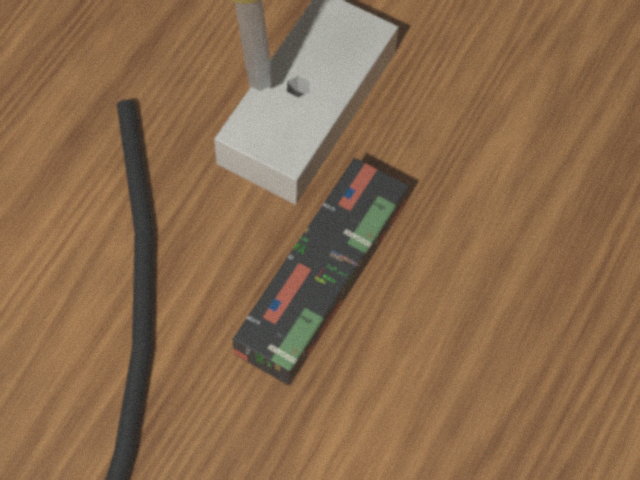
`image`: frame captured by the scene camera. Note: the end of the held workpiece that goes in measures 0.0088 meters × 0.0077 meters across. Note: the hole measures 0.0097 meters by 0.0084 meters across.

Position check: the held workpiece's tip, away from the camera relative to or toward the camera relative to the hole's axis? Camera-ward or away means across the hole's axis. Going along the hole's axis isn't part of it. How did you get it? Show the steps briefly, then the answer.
Tip at (260, 81), hole at (298, 86)
Gap along the axis ≈ 11.6 mm
Pushed straight in, it lands at (261, 98)
Its miss has a component of 11.8 px toward the camera
Scale that way ≈ 2.31 px/mm
Offset = 11.8 / 2.31 = 5.1 mm
So: Toward
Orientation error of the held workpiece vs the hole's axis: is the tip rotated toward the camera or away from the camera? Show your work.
Tip at (260, 81)
30 mm back along its center line: (254, 37)
If it were straight, that would be at (259, 31)
The difference has a component of 5.1 px toward the camera
At about 2.46 px/mm, that's 5.1 / 2.46 = 2.1 mm
Its rear end leans asin(2.1 / 30) = 4° that way, so its tip points away from the camera
So: Away
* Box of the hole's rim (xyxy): [286, 76, 309, 97]
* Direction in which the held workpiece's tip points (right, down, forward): [0.03, 0.38, 0.92]
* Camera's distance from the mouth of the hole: 49.4 cm
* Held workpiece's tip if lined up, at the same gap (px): (298, 68)
